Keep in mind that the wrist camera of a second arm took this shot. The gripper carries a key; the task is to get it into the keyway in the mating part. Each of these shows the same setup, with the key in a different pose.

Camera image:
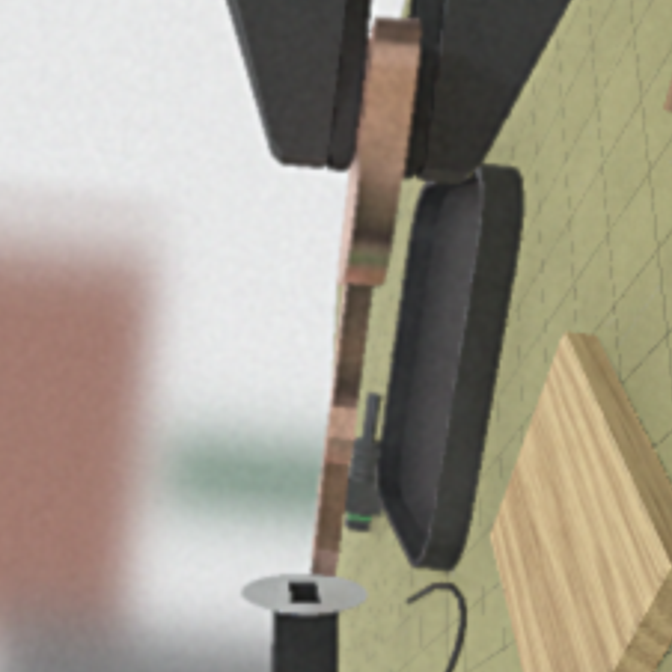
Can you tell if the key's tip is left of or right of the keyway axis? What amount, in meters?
right, 0.0017 m
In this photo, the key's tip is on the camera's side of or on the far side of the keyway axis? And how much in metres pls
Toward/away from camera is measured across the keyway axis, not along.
camera's side, 0.0002 m
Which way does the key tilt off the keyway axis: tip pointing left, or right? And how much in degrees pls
left, 6°
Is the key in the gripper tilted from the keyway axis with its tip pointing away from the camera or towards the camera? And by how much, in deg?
towards, 1°
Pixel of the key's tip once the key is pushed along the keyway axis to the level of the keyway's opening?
(322, 593)
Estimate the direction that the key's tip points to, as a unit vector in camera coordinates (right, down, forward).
[-0.10, 0.97, 0.20]

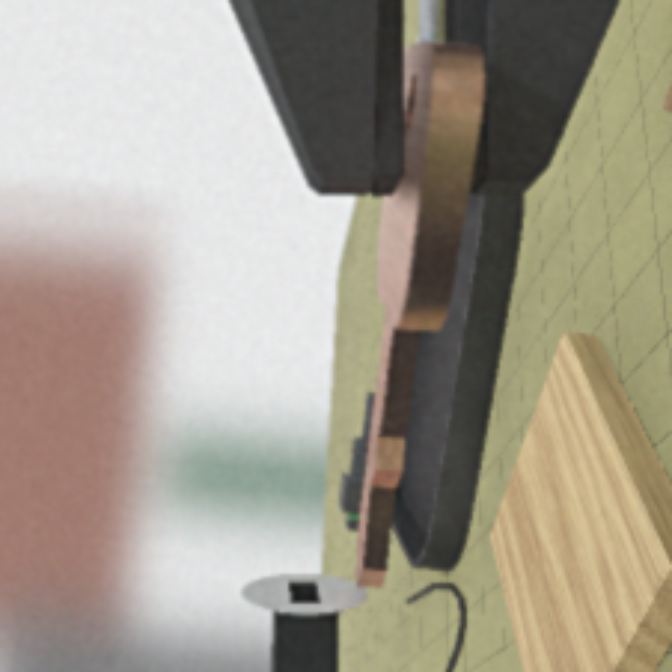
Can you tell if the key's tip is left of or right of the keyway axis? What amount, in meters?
right, 0.0062 m
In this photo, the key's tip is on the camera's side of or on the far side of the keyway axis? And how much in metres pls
far side, 0.0025 m
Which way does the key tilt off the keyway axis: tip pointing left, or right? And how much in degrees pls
left, 5°
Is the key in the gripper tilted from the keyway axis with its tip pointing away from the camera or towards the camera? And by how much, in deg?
away, 13°
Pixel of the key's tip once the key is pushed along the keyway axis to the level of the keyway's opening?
(368, 586)
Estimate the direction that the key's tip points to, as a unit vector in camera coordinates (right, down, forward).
[-0.06, 0.90, 0.44]

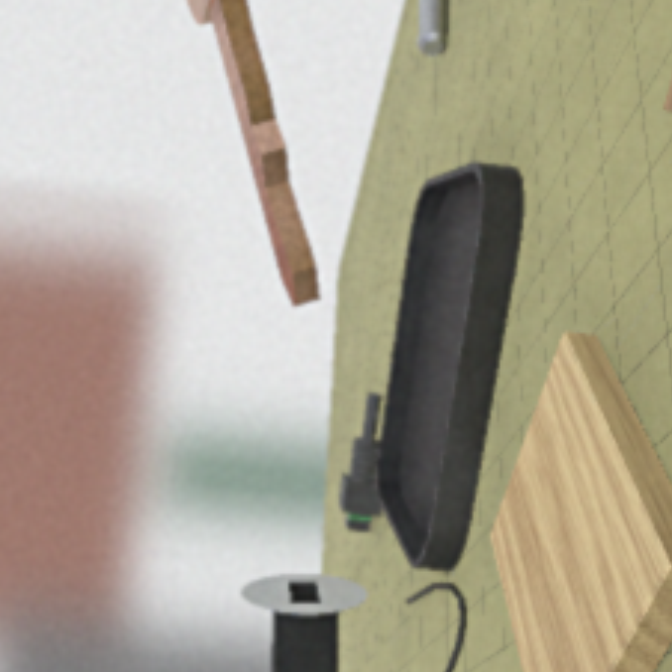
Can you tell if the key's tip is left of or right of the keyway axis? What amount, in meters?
left, 0.0001 m
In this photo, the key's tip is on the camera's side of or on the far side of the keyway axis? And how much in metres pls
far side, 0.0034 m
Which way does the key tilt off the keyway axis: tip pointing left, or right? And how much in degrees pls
right, 16°
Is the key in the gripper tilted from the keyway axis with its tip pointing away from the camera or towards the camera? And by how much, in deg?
away, 2°
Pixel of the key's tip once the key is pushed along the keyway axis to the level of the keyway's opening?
(302, 581)
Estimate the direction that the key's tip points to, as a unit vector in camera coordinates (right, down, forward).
[0.27, 0.94, 0.22]

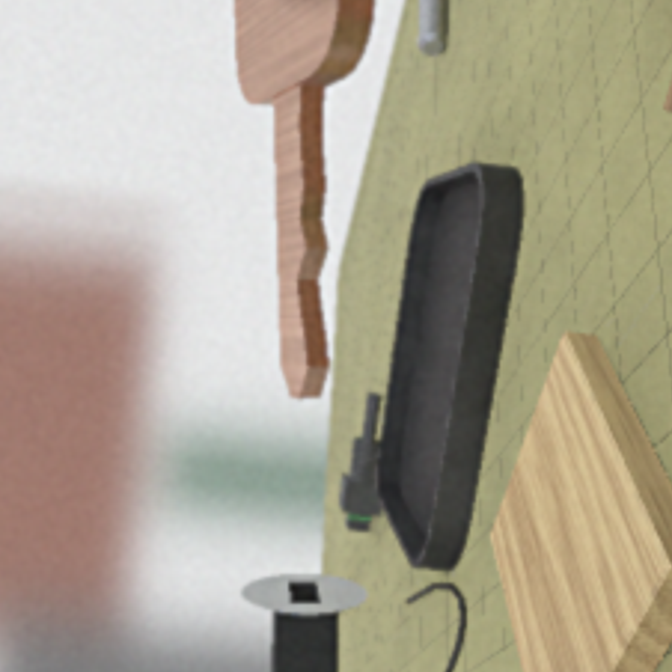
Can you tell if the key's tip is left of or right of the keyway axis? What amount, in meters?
left, 0.0001 m
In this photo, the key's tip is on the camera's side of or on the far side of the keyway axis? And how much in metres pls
far side, 0.0022 m
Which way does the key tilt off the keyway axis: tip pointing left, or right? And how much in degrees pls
right, 2°
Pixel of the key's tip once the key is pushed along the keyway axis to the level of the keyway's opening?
(303, 585)
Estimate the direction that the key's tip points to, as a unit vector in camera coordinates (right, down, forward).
[0.03, 0.98, 0.21]

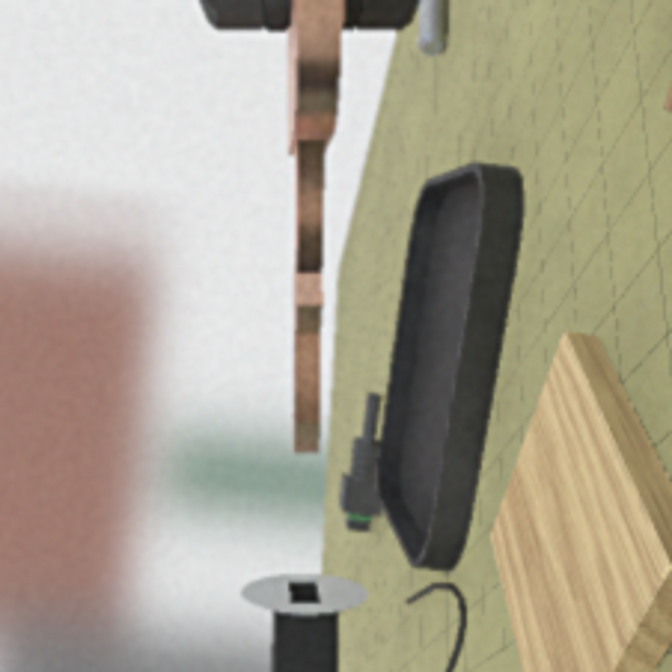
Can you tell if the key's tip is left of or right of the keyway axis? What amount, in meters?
0.0000 m
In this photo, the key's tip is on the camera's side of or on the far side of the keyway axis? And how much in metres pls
0.0000 m
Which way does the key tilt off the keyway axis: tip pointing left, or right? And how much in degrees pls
0°
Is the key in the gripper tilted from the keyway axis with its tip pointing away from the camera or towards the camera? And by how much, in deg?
0°
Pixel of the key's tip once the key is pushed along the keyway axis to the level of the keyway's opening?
(304, 592)
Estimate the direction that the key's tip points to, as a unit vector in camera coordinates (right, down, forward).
[0.00, 0.98, 0.21]

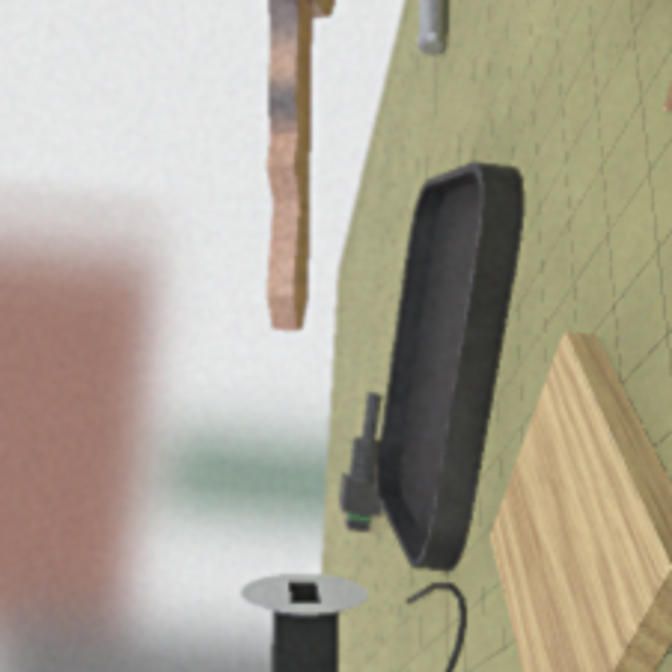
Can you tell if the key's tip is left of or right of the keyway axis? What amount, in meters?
left, 0.0018 m
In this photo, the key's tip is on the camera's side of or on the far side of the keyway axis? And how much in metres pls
camera's side, 0.0016 m
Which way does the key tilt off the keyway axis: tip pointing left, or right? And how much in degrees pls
0°
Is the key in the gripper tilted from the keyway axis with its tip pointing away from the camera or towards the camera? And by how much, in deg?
0°
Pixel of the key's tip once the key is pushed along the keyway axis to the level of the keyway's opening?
(285, 597)
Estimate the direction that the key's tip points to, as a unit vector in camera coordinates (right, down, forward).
[0.00, 0.98, 0.21]

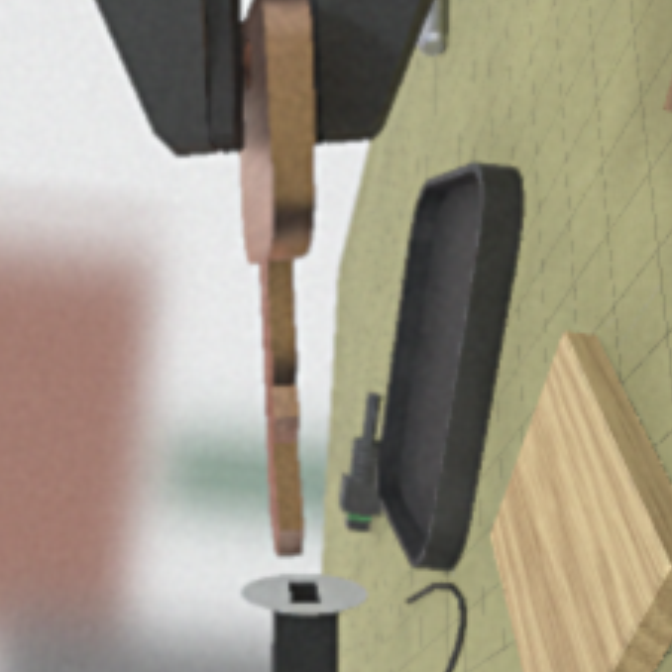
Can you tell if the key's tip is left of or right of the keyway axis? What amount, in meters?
left, 0.0015 m
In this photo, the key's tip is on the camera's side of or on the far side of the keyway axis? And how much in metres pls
camera's side, 0.0006 m
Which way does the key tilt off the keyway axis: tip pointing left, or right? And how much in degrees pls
right, 3°
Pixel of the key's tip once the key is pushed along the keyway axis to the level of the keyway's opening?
(287, 594)
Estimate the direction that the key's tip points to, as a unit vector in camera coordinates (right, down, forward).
[0.05, 0.98, 0.21]

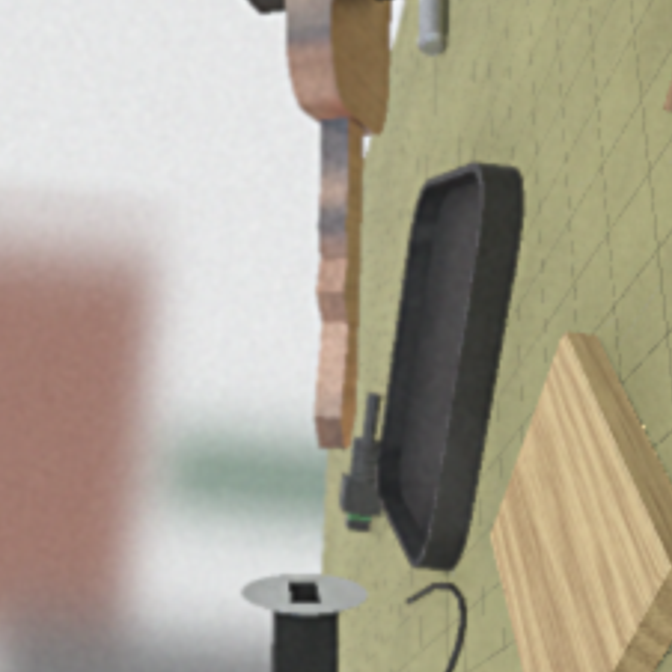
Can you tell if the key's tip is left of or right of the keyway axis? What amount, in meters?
right, 0.0026 m
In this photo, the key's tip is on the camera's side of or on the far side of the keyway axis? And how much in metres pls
camera's side, 0.0035 m
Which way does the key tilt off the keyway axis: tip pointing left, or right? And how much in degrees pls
0°
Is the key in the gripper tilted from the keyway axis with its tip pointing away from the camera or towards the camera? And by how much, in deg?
0°
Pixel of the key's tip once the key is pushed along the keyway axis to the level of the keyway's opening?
(331, 605)
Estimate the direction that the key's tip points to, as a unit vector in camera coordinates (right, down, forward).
[0.00, 0.98, 0.21]
